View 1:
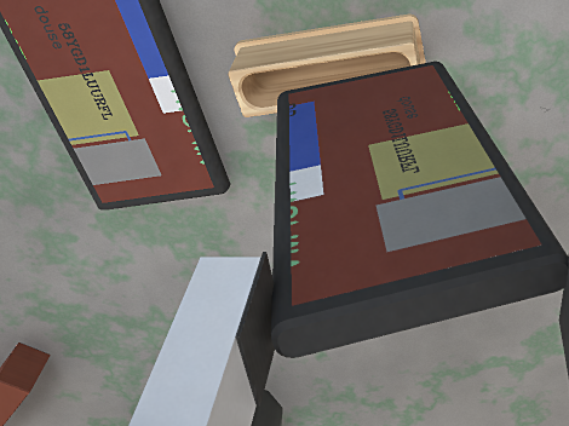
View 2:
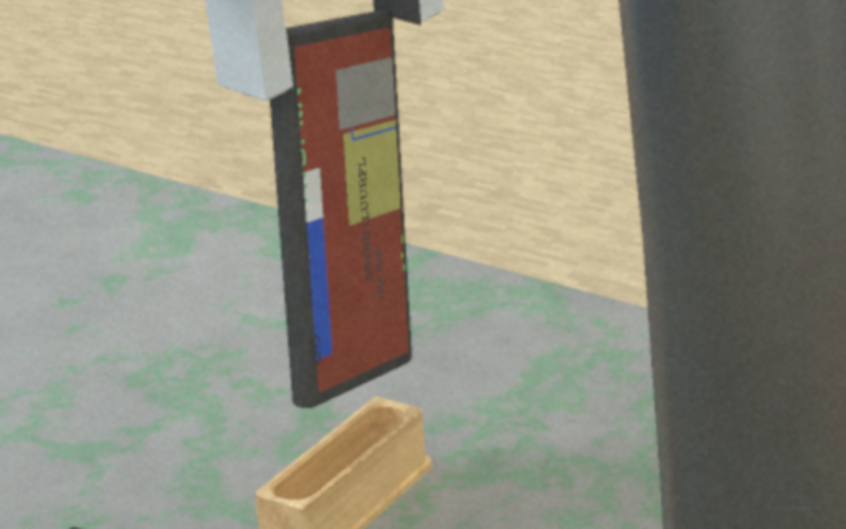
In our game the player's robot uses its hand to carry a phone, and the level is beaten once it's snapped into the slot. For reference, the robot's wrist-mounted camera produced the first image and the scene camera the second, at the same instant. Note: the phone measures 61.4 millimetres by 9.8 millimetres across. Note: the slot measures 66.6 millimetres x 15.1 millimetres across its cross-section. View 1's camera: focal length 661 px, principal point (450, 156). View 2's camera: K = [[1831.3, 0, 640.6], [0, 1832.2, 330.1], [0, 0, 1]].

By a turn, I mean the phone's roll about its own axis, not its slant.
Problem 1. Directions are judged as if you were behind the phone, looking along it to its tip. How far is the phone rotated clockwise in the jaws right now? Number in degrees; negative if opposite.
-7
